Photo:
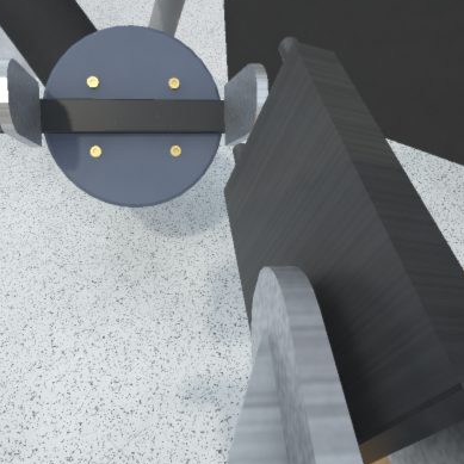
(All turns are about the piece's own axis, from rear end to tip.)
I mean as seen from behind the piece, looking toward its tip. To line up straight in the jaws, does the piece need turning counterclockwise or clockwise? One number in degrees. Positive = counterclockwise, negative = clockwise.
14
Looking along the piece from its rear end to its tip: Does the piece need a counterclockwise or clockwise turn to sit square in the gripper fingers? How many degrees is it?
Counterclockwise, 14°
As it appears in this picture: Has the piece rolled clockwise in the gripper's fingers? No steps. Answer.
Yes
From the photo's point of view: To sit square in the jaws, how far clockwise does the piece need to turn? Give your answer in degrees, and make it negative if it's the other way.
-14
